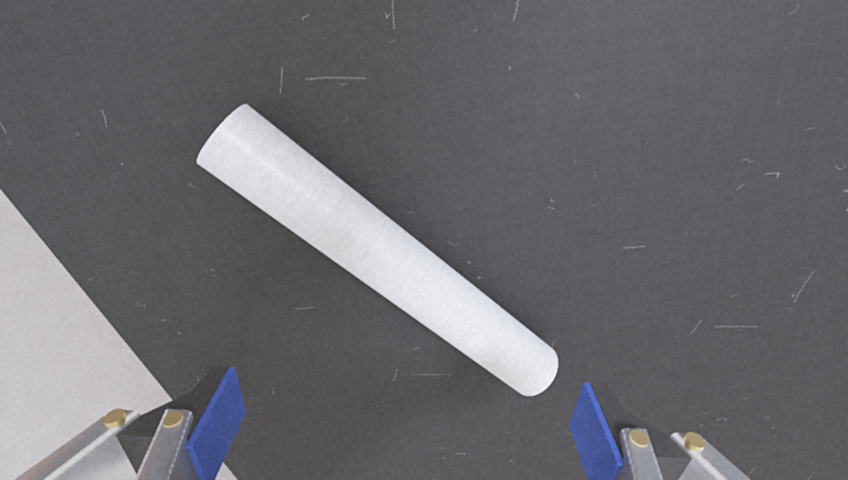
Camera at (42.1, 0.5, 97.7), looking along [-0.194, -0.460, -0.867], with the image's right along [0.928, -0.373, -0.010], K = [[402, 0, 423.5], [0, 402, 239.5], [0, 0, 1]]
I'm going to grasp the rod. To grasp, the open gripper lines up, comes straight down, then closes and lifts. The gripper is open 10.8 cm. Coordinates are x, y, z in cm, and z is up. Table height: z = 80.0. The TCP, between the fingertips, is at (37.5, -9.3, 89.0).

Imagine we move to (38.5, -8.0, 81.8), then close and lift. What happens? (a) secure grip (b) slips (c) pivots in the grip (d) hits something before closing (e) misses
d

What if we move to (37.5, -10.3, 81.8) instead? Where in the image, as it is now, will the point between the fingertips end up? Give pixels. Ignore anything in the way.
(423, 286)

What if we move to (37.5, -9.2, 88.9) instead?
(407, 393)

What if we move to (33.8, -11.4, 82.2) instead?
(362, 329)

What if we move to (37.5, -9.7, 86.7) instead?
(416, 352)
